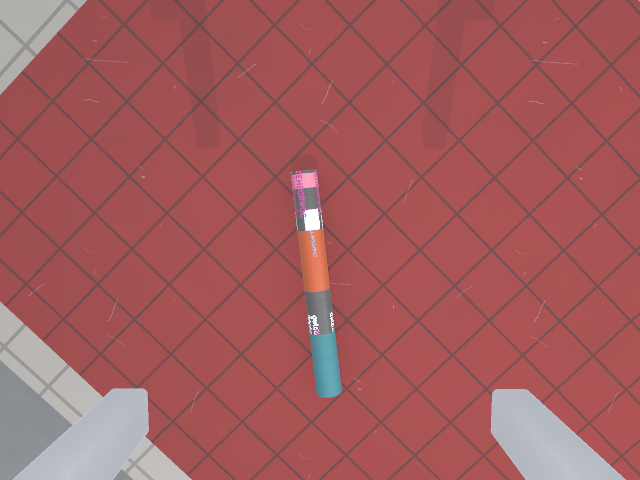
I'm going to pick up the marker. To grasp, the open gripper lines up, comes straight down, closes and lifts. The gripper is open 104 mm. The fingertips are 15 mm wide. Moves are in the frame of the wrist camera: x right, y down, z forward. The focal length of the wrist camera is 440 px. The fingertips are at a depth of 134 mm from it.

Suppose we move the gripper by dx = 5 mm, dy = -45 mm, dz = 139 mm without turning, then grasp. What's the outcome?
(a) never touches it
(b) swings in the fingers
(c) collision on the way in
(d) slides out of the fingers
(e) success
e
